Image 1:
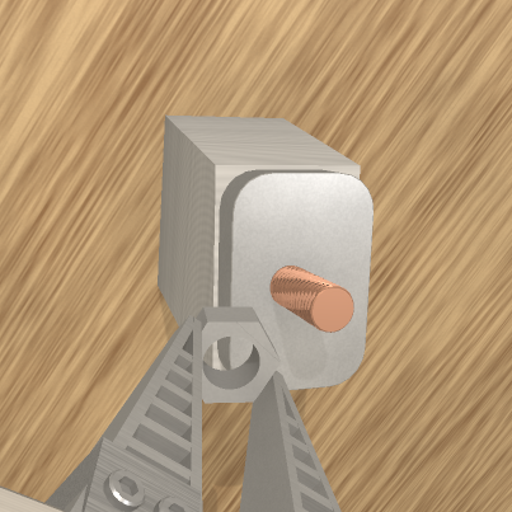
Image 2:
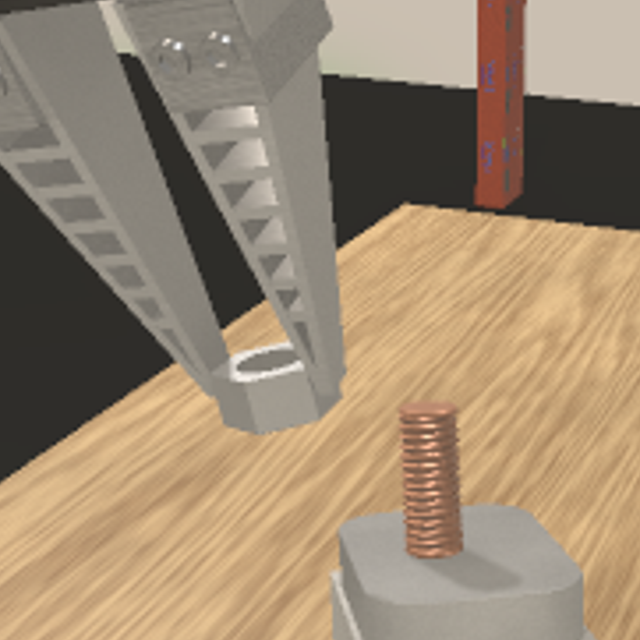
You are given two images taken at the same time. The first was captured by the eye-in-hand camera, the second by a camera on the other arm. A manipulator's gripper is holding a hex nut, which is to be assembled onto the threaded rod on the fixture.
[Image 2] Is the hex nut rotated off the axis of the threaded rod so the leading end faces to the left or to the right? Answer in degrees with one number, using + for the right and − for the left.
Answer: 9
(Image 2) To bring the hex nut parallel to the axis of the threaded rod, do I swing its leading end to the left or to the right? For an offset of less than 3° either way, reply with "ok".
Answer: left
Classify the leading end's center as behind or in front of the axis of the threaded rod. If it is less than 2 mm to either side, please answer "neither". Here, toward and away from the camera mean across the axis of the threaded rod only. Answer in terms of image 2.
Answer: in front
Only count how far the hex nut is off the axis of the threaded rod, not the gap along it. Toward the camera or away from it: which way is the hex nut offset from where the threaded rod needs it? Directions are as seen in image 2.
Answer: Toward
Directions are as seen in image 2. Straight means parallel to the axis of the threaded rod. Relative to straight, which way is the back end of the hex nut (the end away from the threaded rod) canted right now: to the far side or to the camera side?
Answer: Camera side
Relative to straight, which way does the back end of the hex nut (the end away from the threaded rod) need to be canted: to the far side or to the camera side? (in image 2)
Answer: Far side
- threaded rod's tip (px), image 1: [333, 310]
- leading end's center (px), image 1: [225, 345]
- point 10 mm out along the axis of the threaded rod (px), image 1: [351, 320]
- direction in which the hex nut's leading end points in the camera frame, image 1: [-0.14, -0.33, 0.93]
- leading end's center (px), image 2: [284, 412]
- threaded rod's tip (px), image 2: [427, 406]
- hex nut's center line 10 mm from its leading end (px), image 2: [270, 361]
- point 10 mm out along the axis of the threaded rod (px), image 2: [425, 355]
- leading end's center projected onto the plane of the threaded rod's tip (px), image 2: [284, 423]
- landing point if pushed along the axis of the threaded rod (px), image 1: [223, 342]
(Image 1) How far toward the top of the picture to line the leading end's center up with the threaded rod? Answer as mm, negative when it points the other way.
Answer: 5.7
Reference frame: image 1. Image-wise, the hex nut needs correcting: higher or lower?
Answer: Higher
